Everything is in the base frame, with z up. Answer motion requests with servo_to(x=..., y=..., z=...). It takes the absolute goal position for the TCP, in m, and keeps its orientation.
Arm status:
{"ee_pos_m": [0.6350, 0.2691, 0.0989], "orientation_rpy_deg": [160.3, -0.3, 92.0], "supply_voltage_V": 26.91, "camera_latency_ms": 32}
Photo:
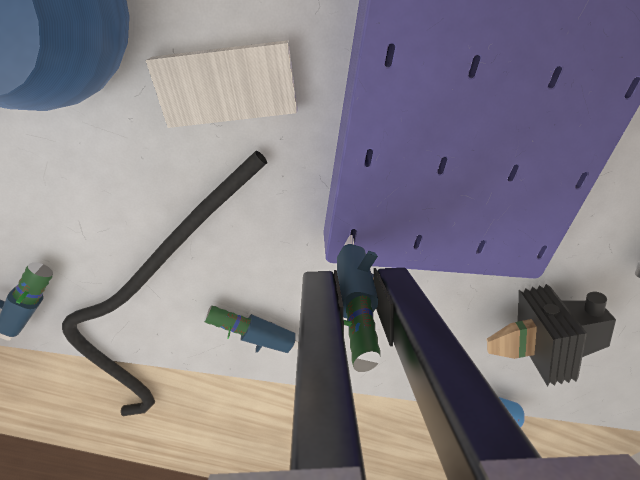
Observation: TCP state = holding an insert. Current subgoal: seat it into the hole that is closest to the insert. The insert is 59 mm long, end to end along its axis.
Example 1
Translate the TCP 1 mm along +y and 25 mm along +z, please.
servo_to(x=0.6350, y=0.2701, z=0.1239)
